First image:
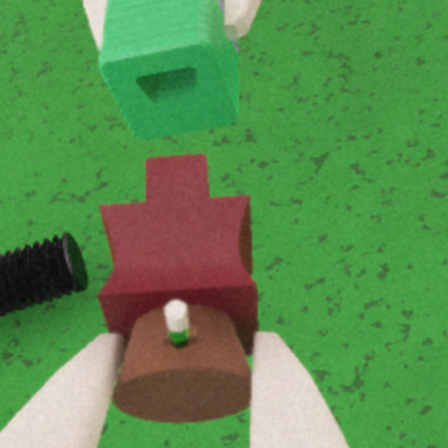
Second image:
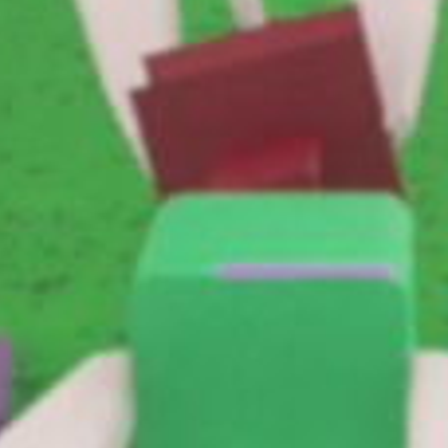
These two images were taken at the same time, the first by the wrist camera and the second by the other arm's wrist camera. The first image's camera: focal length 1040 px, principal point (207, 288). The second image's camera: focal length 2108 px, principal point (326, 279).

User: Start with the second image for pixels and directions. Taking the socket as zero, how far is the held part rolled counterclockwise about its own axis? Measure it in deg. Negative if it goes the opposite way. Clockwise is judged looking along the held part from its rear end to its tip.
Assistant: -13.0
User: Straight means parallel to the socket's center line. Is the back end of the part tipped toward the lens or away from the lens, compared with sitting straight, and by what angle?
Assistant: Away from the lens, 4.6°
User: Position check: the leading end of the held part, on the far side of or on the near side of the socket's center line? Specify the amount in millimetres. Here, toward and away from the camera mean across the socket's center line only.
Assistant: Far side, 0.7 mm
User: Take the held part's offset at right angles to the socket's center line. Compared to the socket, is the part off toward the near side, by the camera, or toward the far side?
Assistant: Toward the far side, 0.7 mm.
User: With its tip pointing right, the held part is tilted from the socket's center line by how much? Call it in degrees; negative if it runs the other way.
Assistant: 2.1
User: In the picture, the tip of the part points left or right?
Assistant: right
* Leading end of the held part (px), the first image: (177, 166)
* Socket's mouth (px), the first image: (169, 85)
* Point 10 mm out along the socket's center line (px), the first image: (167, 123)
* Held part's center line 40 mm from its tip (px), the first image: (184, 358)
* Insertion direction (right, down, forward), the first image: [0.03, -0.84, 0.55]
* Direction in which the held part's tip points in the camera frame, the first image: [-0.04, -0.86, 0.50]
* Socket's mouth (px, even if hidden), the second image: (277, 294)
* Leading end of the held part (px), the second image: (269, 215)
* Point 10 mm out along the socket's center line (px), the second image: (285, 253)
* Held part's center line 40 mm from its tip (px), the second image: (277, 119)
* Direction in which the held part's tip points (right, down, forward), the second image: [0.00, 0.31, -0.95]
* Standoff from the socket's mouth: 21.0 mm
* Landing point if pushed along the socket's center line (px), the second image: (251, 295)
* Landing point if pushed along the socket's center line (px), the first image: (182, 84)
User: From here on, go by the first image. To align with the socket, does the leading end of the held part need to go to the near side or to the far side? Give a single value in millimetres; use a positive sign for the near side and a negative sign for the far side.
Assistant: -0.7
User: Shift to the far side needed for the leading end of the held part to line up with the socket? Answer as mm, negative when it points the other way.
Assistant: 0.7
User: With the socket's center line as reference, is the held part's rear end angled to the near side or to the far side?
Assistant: Far side
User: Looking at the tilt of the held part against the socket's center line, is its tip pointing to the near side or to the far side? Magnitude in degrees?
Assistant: Near side, 2.7 deg
